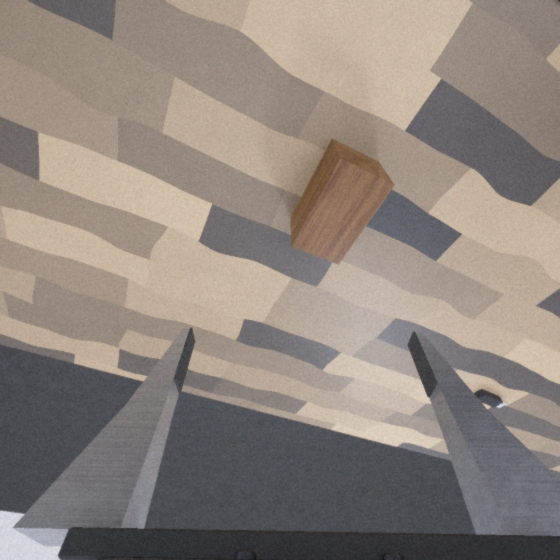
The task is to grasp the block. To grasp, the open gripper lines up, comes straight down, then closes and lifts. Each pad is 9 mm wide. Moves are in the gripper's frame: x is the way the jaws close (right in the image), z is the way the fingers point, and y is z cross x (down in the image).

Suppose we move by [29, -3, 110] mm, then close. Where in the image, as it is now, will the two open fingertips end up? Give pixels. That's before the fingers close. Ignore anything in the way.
[269, 213] and [404, 216]

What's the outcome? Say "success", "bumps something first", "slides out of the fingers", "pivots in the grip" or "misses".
success

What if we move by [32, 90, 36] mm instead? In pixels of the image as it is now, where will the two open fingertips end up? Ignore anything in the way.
[270, 381] and [405, 383]

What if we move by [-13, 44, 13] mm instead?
[188, 369] and [359, 372]
